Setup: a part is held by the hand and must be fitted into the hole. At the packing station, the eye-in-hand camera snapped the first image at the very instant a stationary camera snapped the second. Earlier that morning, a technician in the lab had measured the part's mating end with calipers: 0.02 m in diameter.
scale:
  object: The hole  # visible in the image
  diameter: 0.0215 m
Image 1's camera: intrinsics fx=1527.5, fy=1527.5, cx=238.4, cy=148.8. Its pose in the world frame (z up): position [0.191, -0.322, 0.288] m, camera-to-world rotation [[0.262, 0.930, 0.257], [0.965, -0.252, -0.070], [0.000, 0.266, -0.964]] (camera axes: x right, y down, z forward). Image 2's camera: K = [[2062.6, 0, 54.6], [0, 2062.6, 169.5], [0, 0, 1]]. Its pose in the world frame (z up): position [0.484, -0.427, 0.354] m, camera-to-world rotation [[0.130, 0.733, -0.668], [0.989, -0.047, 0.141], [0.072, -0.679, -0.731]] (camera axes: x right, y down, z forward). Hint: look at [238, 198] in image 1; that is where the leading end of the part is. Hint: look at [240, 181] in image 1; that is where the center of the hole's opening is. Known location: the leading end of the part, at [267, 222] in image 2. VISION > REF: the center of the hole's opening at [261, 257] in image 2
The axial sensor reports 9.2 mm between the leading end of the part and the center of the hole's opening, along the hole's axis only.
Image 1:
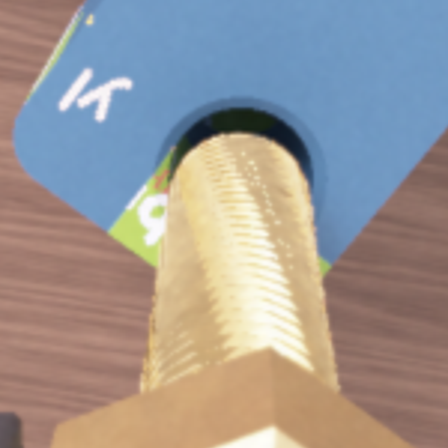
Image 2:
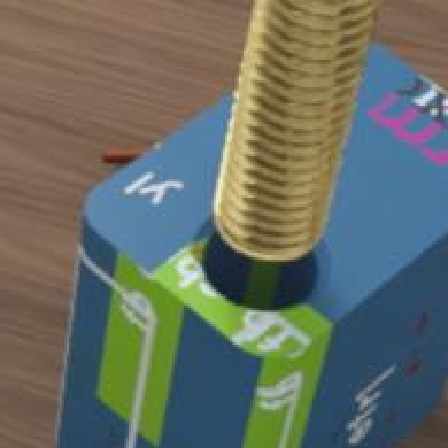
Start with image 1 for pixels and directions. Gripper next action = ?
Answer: It's lined up and straight, so slide it straight in.
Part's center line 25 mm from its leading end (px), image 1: [238, 258]
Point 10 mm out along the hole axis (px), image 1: [240, 202]
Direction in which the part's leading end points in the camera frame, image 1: [0.00, -0.27, 0.96]
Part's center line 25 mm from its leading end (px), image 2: [289, 124]
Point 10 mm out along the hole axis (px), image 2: [269, 221]
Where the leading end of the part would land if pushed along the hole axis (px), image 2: [260, 256]
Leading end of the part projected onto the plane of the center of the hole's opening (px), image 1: [238, 179]
